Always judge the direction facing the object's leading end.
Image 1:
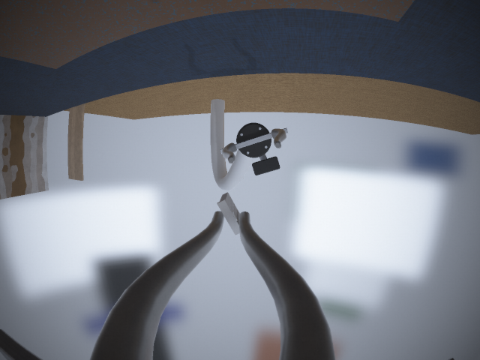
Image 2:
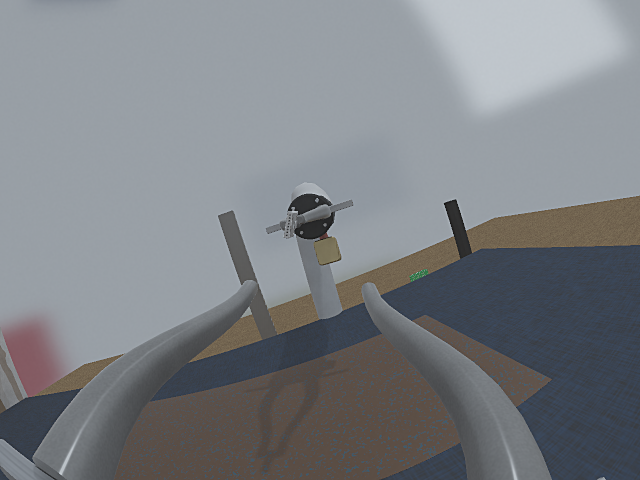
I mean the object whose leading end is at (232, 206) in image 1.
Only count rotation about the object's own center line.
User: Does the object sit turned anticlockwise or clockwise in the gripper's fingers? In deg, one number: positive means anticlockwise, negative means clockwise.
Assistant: -28.9
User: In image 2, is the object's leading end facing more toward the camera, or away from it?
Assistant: Toward
